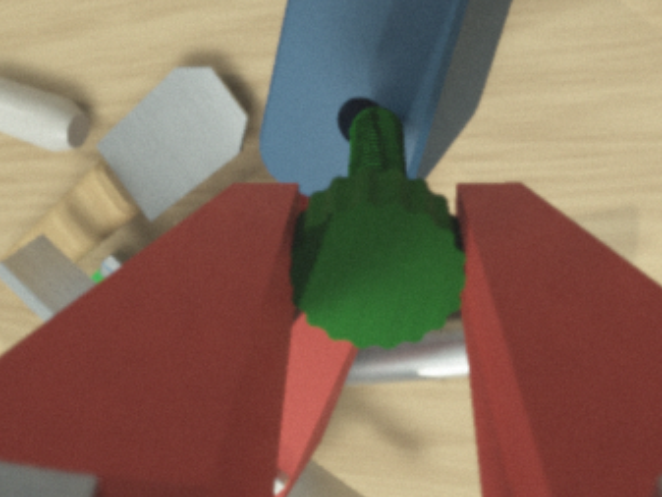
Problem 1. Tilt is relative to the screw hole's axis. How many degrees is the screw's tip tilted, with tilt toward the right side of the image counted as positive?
-21°
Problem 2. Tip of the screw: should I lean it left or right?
Right.
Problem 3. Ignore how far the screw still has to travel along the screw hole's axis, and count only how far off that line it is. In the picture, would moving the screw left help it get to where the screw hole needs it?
Yes
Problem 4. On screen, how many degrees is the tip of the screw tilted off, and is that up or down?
3°, up
